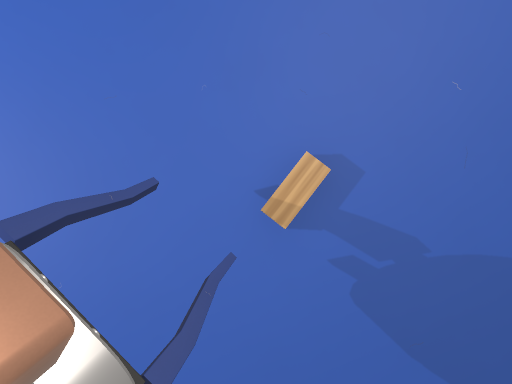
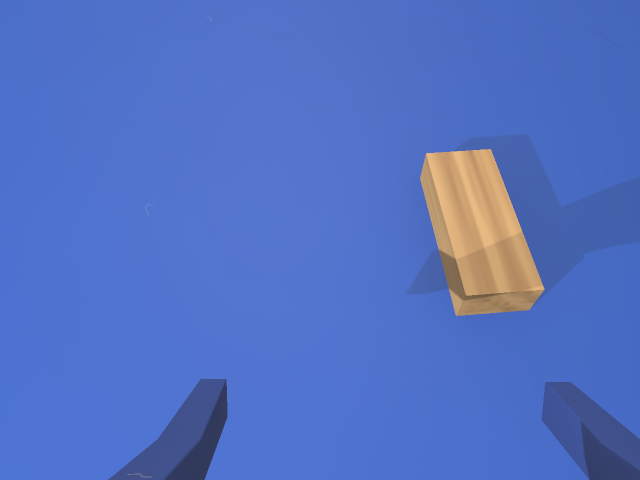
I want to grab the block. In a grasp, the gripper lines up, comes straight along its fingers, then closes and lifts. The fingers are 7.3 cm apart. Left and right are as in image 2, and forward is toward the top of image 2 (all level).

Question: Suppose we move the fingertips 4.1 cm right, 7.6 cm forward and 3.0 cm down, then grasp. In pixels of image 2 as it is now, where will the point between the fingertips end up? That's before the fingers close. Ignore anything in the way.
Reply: (474, 215)

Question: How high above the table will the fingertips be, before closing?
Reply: 1.0 cm

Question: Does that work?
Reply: Yes
